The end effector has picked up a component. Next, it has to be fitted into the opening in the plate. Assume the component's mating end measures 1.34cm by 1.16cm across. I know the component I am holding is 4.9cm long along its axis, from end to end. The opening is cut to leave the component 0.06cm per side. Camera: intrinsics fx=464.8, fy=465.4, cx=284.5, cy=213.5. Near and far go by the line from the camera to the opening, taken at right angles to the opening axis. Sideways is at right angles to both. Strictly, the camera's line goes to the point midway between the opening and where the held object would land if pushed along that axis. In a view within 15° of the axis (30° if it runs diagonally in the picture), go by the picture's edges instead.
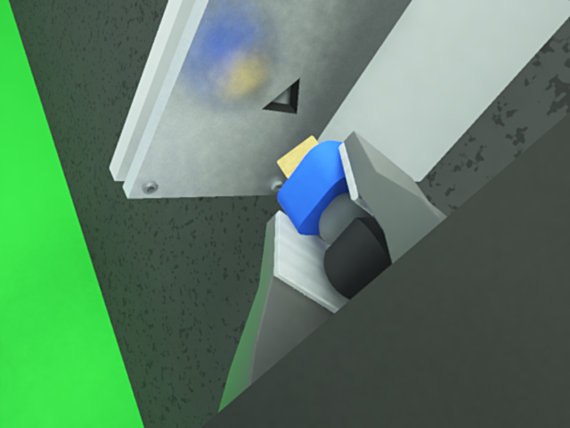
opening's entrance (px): (286,100)
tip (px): (298,153)
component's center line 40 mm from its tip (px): (370,255)
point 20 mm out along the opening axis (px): (318,142)
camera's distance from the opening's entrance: 15.2 cm
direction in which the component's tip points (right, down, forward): [-0.47, -0.74, 0.47]
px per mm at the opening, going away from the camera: 2.0
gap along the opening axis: 16.8 mm
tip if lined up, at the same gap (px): (312,135)
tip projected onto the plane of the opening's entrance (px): (273,118)
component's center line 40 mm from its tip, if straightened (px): (370,255)

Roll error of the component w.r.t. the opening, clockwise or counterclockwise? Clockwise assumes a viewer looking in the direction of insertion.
clockwise

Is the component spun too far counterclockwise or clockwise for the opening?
Clockwise

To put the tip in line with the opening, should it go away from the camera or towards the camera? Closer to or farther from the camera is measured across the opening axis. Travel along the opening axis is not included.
towards
